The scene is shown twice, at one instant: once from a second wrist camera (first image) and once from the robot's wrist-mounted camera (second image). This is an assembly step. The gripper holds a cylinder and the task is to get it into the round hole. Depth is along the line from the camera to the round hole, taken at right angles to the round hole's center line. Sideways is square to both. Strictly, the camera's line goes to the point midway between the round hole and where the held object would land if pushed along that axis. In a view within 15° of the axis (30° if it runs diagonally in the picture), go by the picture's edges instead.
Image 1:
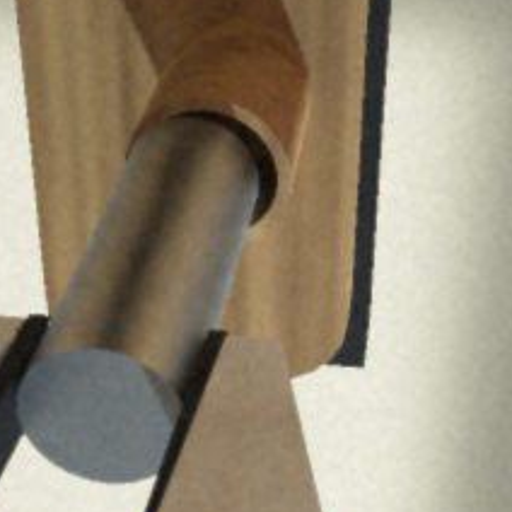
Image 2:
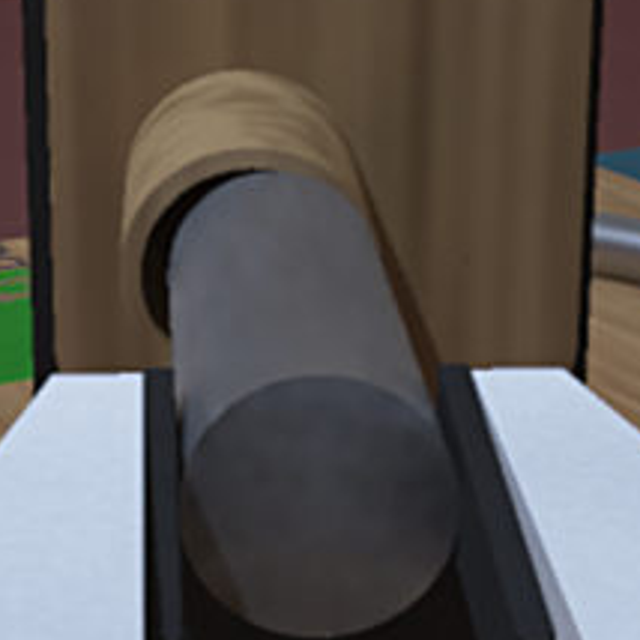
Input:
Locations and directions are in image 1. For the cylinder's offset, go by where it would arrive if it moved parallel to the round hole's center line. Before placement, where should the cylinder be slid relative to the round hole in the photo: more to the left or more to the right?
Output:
It should be slid more to the right.
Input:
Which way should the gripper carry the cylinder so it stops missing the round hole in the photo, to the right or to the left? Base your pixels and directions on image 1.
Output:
It should carry it to the right.
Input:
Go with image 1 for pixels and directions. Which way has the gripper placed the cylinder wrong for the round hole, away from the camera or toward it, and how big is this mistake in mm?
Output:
Away from the camera, 0.7 mm.
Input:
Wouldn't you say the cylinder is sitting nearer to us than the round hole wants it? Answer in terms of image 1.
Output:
No
